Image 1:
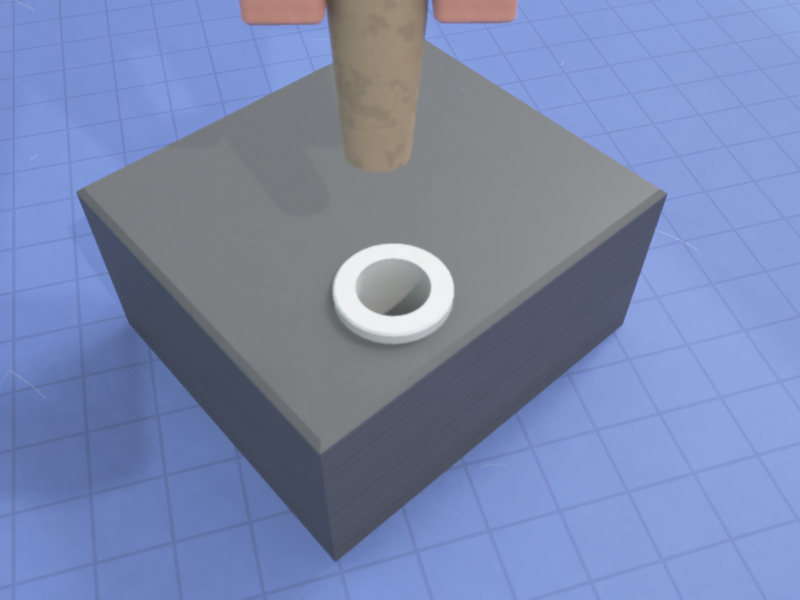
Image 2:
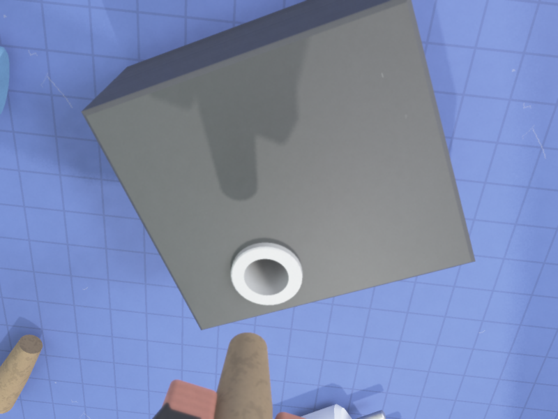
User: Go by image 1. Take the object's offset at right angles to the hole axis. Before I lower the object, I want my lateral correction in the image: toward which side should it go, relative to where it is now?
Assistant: The right.

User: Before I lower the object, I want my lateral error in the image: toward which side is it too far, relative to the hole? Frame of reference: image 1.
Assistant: The left.

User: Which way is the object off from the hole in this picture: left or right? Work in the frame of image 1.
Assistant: left

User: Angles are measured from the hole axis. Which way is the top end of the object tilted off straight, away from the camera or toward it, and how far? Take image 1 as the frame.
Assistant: Away from the camera, 7 degrees

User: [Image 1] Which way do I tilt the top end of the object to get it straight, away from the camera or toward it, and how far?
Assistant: Toward the camera, 7 degrees

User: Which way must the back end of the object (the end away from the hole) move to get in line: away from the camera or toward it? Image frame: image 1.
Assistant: Toward it
